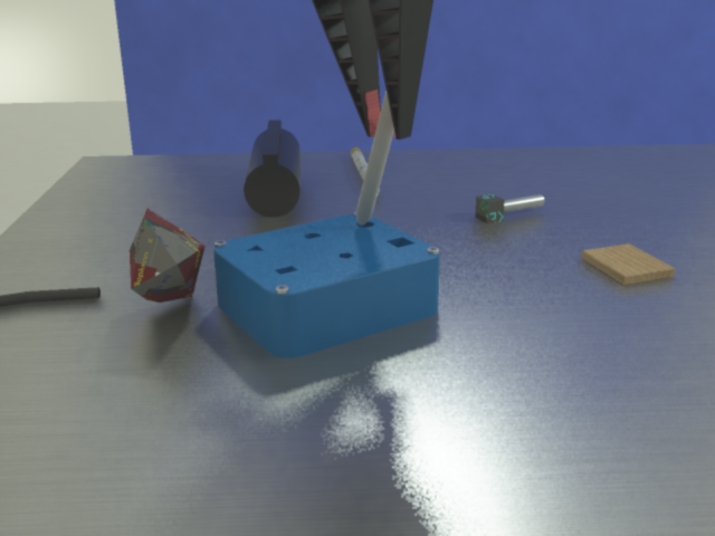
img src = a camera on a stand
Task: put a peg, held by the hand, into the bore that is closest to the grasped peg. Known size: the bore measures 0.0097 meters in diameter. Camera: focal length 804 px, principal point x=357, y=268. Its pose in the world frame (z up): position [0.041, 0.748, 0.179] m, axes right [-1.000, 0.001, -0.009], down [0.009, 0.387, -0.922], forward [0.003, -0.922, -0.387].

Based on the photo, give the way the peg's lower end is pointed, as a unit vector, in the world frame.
[0.20, -0.30, -0.93]
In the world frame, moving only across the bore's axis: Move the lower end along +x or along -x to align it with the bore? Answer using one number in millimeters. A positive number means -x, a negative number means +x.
2.2
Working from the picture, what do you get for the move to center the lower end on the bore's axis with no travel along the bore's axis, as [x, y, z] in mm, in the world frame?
[-2.2, -3.3, 0.0]
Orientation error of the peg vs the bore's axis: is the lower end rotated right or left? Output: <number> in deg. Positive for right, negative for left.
-12
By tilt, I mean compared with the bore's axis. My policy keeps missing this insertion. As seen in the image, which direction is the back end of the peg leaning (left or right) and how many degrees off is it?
Right, 12 degrees
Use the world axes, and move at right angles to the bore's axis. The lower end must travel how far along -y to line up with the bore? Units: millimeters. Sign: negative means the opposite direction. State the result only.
3.3
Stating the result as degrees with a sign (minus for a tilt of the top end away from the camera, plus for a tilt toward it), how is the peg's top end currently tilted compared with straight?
+18°
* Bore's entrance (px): x=365, y=224
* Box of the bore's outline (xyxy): [356, 221, 374, 227]
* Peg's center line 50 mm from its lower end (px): x=381, y=145
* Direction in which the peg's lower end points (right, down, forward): [-0.19, 0.74, 0.64]
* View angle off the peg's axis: 53°
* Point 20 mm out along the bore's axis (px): x=365, y=189
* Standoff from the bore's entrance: 1.7 mm
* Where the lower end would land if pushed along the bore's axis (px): x=361, y=226
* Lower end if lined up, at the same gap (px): x=365, y=221
